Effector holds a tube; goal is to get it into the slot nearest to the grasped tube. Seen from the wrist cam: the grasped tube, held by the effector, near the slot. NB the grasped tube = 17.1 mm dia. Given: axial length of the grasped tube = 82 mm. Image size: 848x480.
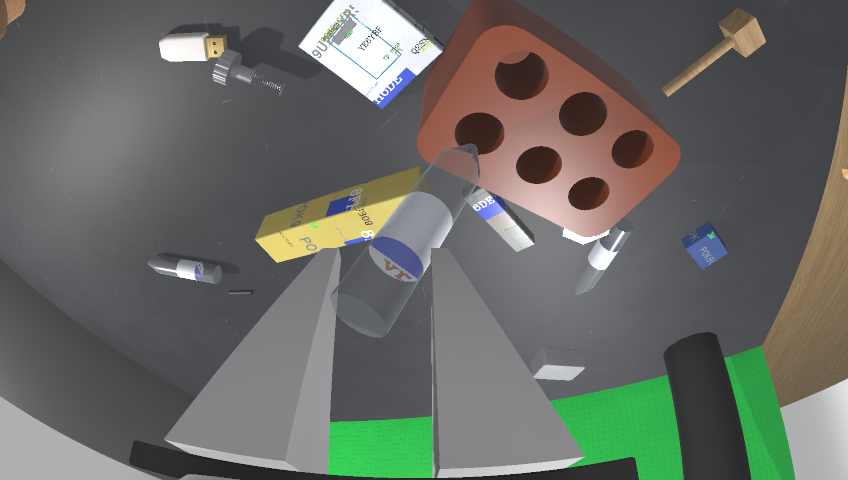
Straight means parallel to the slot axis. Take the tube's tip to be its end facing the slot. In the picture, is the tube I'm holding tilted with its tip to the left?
No
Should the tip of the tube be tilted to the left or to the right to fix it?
The tip should be tilted to the left.
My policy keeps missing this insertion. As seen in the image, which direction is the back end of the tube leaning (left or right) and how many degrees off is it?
Left, 21 degrees
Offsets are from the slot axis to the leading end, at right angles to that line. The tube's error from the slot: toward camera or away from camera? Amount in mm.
Away from camera, 1 mm.
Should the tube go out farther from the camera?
No
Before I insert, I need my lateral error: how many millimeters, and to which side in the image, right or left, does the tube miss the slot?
3 mm, left
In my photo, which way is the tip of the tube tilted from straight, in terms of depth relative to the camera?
Away from the camera
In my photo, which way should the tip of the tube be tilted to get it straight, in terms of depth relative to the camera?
Toward the camera
